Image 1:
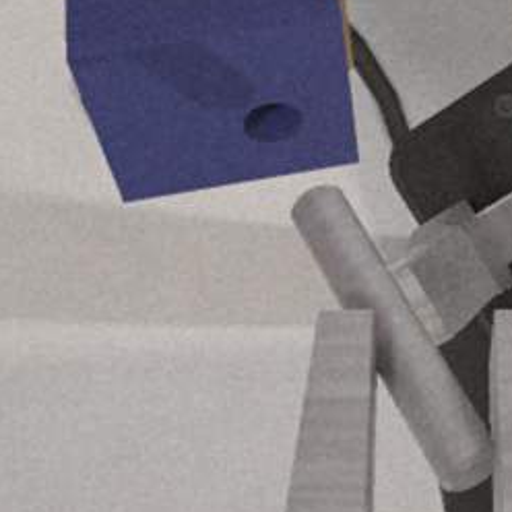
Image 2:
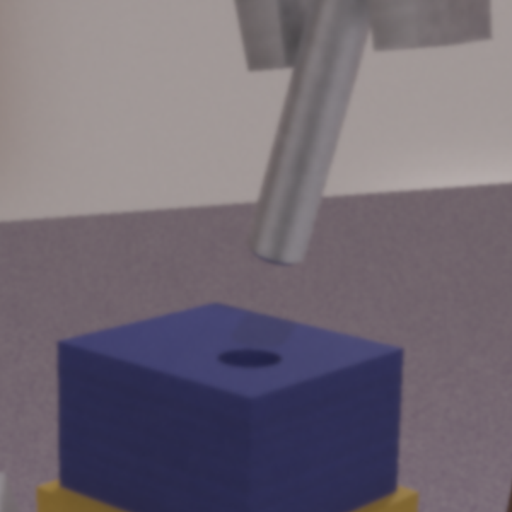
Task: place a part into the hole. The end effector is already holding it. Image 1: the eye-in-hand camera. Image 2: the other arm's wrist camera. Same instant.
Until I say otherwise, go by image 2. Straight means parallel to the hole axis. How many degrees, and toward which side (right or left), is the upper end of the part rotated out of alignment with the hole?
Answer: 13° to the right
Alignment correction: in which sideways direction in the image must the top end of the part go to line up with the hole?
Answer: Left
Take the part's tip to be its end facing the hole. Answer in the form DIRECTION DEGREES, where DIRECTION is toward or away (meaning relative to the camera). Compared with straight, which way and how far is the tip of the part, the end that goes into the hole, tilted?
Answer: away 11
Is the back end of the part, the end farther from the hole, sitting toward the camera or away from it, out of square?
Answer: Toward the camera
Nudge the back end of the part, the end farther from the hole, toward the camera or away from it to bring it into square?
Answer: Away from it
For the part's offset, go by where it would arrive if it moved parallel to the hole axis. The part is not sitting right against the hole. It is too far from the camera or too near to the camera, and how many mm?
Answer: Too near to the camera, by 2 mm.
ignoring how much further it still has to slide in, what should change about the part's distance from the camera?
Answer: make it farther
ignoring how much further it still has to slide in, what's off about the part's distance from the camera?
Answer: it's too close
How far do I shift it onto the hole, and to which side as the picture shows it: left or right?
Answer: 2 mm to the left
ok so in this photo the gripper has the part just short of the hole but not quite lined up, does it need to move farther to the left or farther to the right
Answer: farther to the left
